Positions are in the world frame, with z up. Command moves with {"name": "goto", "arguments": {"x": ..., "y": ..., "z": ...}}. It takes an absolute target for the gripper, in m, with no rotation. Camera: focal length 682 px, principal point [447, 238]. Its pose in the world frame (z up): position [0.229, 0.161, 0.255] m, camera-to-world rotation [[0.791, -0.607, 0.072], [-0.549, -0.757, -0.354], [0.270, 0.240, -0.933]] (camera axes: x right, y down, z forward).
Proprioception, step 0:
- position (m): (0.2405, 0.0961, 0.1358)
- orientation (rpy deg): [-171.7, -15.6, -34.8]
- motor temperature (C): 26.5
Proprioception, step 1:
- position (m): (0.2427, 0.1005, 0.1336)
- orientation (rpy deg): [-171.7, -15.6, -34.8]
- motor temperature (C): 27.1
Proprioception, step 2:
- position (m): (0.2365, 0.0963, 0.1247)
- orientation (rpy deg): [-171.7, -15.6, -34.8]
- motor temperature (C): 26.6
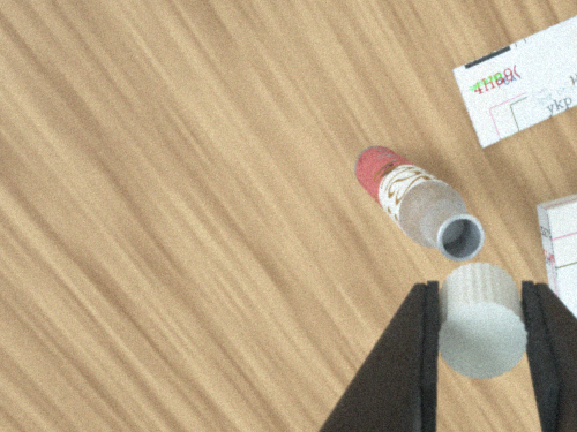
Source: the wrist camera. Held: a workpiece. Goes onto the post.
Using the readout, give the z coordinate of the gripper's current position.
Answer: 0.1247
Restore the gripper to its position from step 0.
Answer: {"name": "goto", "arguments": {"x": 0.2405, "y": 0.0961, "z": 0.1358}}
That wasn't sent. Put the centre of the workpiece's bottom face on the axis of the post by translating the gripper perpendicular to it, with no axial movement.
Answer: {"name": "goto", "arguments": {"x": 0.2420, "y": 0.1064, "z": 0.1247}}
